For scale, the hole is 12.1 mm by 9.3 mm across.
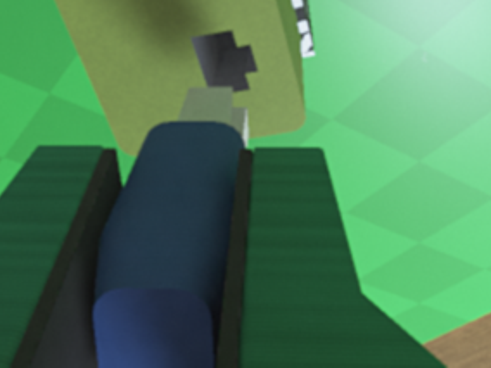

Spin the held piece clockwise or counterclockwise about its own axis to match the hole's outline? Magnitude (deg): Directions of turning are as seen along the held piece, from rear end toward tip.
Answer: counterclockwise, 12 deg
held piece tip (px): (212,120)
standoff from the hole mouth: 0.0083 m
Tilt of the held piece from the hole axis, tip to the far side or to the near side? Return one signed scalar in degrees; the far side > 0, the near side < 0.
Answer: 10
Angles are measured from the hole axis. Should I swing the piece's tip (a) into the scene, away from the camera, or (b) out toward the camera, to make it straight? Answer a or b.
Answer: b
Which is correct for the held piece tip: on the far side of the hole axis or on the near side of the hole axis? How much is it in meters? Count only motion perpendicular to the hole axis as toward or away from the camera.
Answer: far side, 0.0048 m
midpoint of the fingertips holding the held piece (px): (186,223)
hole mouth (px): (221,64)
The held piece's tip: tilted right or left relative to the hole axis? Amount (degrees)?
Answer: right, 2 deg
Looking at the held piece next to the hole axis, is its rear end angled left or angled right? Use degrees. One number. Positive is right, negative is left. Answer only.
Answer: -2
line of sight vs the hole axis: 35 deg
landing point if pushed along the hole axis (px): (218,87)
